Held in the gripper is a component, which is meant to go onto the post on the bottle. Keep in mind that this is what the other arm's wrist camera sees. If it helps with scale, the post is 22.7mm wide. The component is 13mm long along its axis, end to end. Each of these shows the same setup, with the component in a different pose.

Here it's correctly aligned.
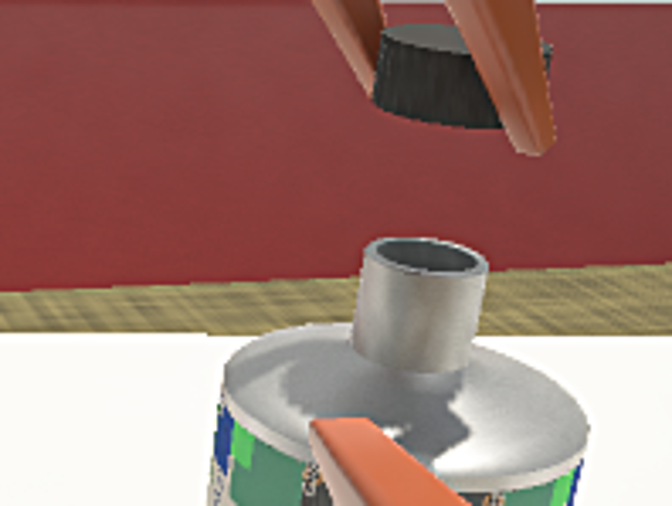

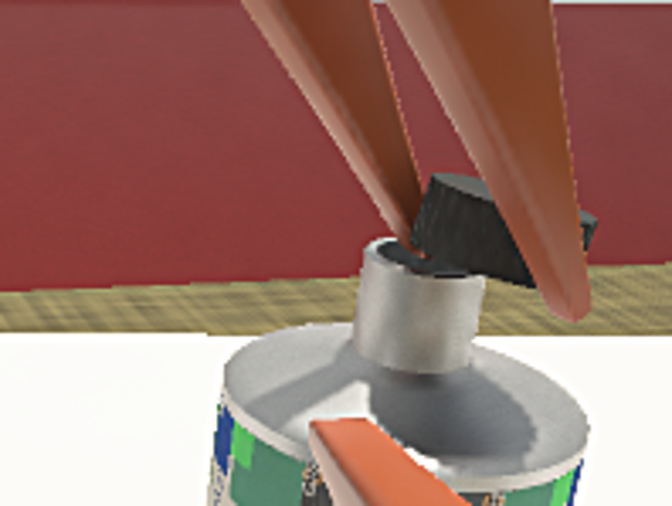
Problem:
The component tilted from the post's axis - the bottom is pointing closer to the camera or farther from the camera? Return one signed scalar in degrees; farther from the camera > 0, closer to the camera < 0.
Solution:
-8

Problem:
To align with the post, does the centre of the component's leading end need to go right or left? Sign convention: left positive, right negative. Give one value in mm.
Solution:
11.3

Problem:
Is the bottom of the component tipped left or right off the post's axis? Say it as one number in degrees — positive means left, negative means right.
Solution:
8

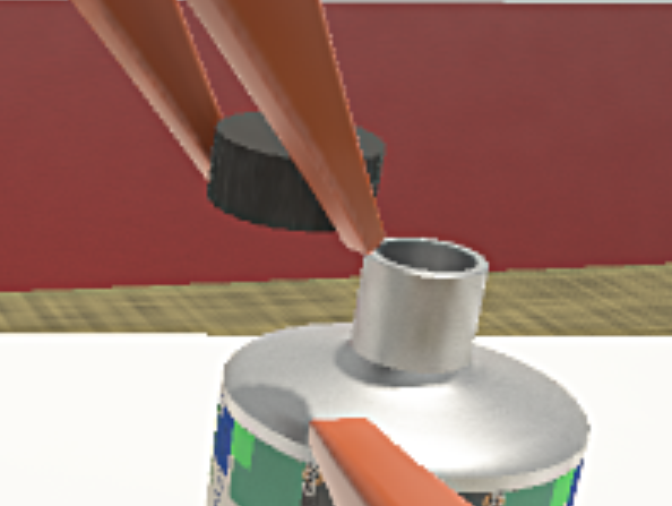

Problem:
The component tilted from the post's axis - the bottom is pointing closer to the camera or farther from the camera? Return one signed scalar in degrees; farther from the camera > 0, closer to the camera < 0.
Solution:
2

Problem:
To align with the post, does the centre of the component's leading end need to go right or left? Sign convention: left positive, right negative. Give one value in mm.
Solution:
-25.7

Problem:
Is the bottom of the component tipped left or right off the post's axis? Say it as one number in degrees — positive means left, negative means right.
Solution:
2

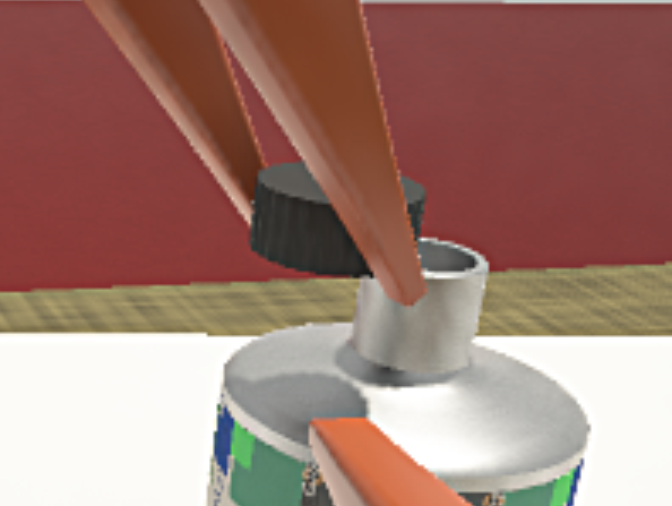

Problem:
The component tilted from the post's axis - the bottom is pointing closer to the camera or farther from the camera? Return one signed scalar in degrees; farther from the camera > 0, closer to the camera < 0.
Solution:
-1

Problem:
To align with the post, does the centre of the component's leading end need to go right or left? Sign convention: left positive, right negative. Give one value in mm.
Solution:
-17.0

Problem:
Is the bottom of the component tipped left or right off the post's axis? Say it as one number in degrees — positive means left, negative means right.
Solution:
-1
